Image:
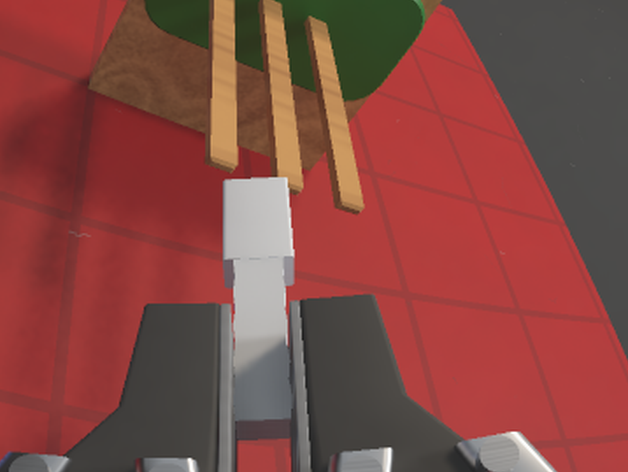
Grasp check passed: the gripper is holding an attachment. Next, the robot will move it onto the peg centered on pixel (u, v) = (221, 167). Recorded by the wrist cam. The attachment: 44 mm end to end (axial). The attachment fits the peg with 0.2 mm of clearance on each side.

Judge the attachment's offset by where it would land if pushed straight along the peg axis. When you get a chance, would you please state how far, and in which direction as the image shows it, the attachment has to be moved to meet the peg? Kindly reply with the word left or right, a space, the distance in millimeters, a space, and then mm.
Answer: left 5.9 mm
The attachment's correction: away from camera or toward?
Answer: Toward the camera.
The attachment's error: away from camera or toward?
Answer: Away from the camera.
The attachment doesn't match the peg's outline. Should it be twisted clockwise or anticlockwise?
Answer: clockwise
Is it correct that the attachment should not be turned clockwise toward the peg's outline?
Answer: No
